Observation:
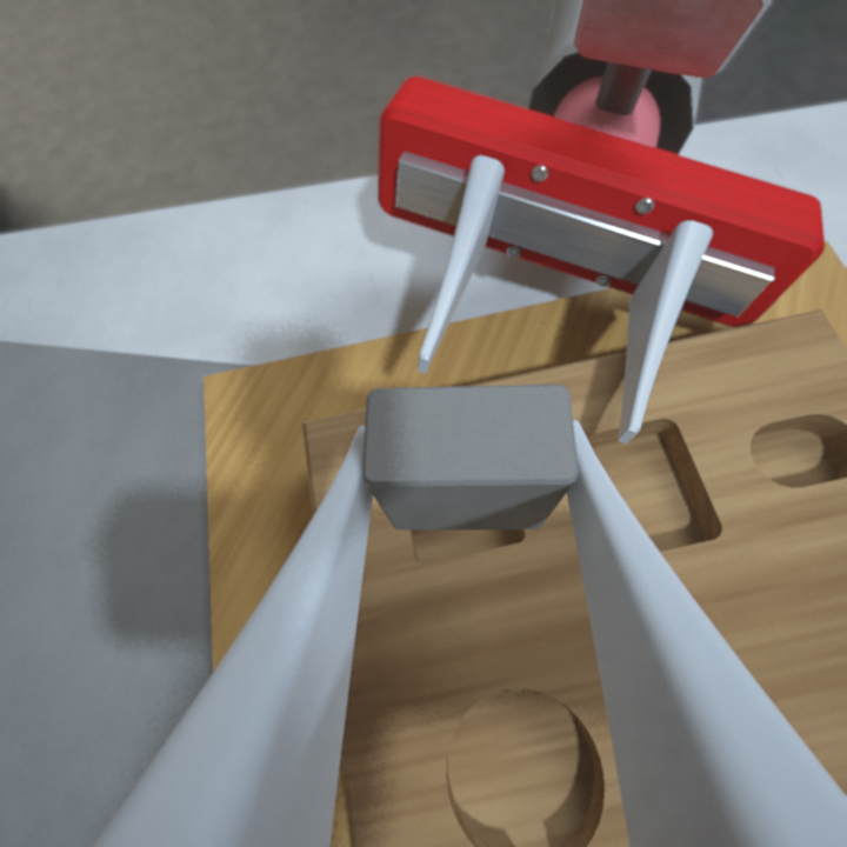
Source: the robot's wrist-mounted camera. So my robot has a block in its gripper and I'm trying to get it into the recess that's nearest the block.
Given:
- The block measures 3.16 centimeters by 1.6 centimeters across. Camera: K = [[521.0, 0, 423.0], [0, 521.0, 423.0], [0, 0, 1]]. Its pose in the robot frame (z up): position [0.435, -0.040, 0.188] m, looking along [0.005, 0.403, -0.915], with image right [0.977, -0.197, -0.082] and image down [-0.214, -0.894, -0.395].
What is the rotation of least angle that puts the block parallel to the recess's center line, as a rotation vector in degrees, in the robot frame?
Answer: [-1, 0, 0]

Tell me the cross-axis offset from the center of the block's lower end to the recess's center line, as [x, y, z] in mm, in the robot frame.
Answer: [0.0, 2.7, 0.0]

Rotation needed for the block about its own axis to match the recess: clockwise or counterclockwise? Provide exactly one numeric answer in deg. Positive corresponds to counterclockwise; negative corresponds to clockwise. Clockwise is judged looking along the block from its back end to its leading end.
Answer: +12

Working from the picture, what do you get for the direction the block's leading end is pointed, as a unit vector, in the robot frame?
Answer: [-0.01, 0.02, -1.00]

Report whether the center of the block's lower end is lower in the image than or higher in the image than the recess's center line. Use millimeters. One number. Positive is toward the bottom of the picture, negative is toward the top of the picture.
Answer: +2.6

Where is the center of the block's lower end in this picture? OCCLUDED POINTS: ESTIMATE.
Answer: [466, 492]

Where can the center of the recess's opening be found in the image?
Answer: [465, 524]

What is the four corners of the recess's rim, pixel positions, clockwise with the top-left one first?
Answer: [405, 509], [511, 486], [527, 541], [416, 565]

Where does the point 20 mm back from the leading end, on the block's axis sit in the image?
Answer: [467, 463]

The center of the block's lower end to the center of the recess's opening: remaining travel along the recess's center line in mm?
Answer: Hard to tell from nearly end-on: about 35 to 52 mm. A side view would help.

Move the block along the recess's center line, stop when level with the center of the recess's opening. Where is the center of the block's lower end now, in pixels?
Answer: [467, 533]
